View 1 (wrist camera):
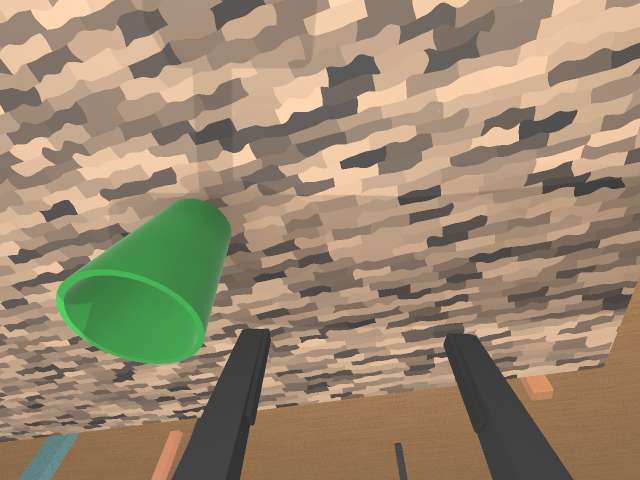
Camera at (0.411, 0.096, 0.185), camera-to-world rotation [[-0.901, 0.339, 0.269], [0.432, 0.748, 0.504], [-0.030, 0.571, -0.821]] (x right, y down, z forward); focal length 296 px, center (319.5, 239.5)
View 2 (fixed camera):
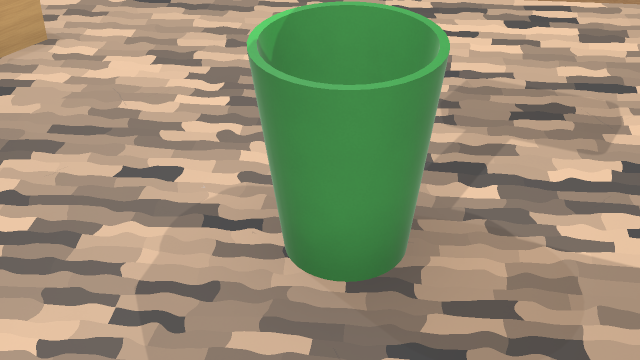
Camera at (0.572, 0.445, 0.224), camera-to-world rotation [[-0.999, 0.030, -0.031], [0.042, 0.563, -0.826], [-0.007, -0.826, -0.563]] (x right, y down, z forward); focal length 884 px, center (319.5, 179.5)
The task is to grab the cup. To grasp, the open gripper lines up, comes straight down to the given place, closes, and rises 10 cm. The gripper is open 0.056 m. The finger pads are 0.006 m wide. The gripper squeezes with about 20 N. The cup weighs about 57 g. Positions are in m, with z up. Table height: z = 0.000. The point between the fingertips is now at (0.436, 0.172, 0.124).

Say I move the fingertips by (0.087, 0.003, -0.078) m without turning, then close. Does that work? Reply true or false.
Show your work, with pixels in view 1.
Open fingertips: (175, 267) and (264, 269)
Their height above the table: 0.046 m
Way in: clear.
The fingers overlap it by 0.043 m from their tips.
Width at the pads: 0.006 m
Once gripped, the pads press on it head-on.
Weight: about 57 g
Center of mass: (173, 264), 0.031 m horizontally from the middle of where it's gripped
The pads can hold that.
Answer: true

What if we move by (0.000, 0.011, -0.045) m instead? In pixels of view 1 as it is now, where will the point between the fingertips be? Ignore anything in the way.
(358, 269)

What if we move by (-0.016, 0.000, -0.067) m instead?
(377, 214)

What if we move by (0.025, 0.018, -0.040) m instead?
(316, 303)

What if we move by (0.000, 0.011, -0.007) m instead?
(366, 336)

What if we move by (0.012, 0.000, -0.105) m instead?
(326, 200)

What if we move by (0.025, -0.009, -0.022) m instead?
(284, 293)

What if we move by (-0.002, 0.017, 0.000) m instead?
(381, 362)

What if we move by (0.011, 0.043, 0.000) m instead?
(371, 404)
